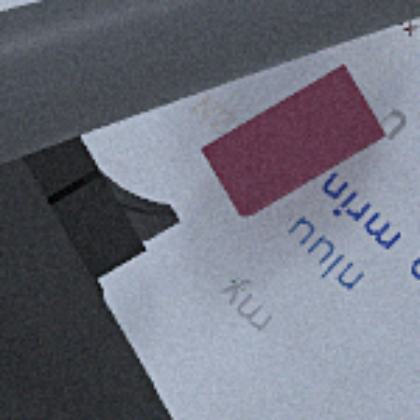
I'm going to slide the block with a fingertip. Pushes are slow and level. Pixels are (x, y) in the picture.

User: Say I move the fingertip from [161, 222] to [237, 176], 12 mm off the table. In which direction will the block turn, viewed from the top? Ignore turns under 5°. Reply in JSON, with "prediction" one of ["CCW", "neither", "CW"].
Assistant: {"prediction": "neither"}
